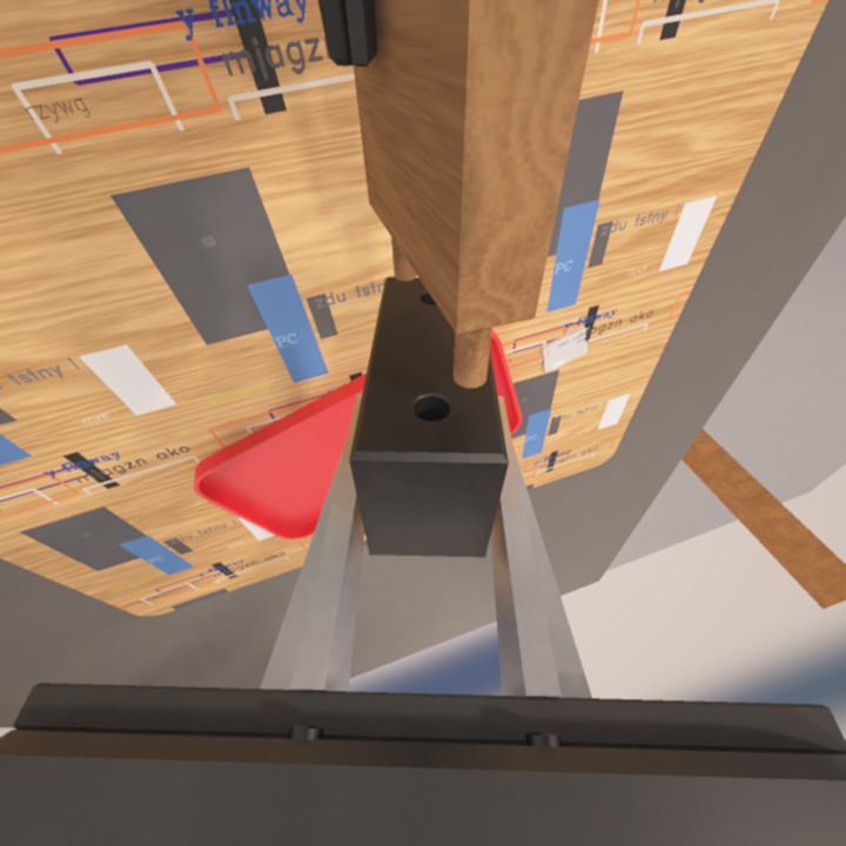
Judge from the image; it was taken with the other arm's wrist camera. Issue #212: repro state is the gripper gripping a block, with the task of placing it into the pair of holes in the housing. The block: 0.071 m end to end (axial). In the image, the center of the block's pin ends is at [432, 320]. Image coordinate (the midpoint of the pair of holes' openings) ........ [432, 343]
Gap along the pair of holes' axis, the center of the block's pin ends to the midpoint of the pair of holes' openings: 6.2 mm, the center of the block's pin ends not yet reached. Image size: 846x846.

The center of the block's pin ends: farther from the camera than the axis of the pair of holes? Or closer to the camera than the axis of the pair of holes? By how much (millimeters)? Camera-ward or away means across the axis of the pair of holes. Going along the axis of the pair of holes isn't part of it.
closer, 0.2 mm
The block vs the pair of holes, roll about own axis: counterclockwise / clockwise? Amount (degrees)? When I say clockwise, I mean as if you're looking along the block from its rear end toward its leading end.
counterclockwise, 19 degrees
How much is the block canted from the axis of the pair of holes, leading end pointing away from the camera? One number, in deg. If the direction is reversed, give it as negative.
1
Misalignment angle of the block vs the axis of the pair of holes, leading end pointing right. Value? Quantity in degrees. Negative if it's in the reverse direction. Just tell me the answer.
2
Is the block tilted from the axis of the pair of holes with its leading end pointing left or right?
right
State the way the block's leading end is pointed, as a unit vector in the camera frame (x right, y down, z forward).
[0.03, 0.69, 0.72]
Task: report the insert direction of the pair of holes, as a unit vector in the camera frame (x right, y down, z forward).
[0.00, 0.70, 0.72]
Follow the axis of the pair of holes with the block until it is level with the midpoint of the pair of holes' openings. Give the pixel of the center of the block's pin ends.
[432, 343]
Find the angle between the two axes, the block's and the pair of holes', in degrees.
2 degrees
